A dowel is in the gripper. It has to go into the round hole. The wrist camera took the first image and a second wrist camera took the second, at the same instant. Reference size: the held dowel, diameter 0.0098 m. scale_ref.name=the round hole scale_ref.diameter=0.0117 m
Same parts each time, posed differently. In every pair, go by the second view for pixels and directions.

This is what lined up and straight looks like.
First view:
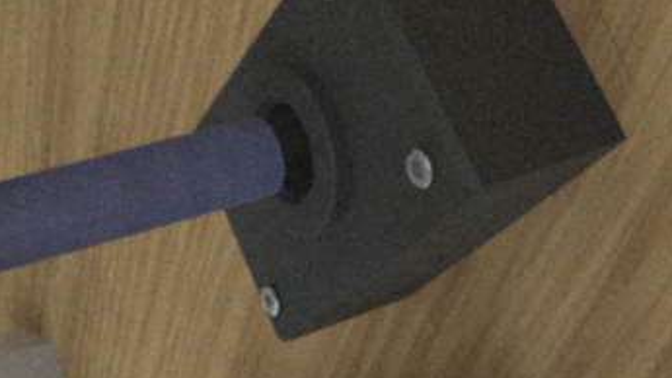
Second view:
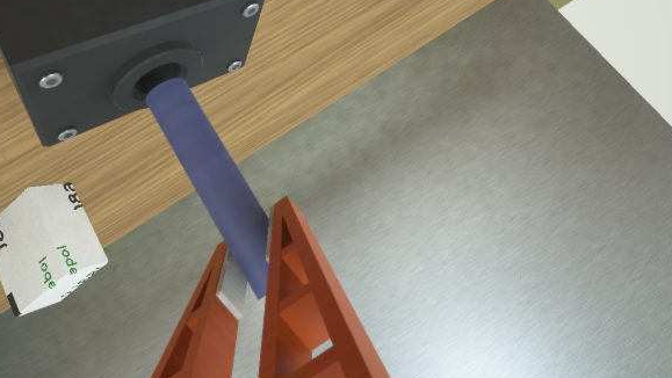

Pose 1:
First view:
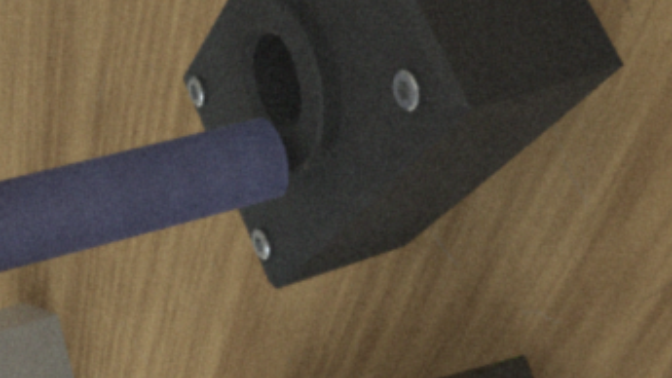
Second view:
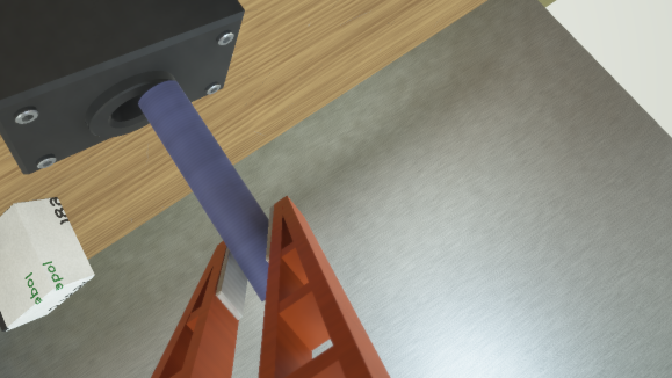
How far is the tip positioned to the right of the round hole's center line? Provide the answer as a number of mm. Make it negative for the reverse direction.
5.8
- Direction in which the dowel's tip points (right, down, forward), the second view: [-0.57, -0.77, 0.27]

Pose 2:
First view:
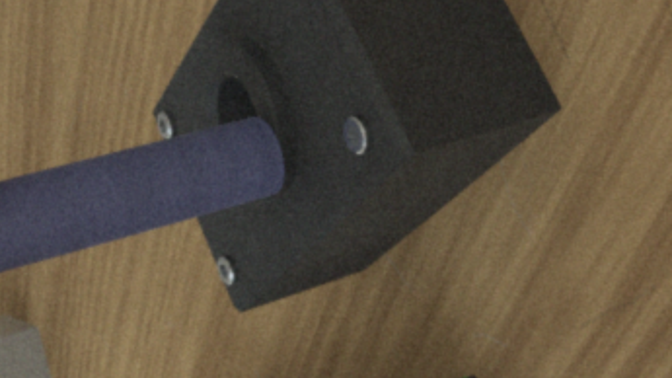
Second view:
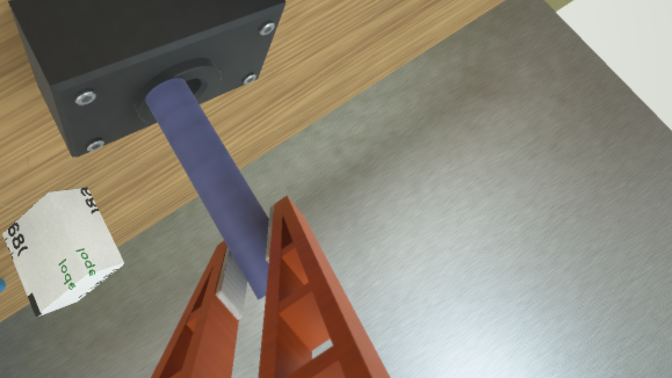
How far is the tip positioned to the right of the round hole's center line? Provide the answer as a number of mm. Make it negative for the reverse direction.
-2.7
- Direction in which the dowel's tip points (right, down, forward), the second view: [-0.54, -0.78, 0.32]
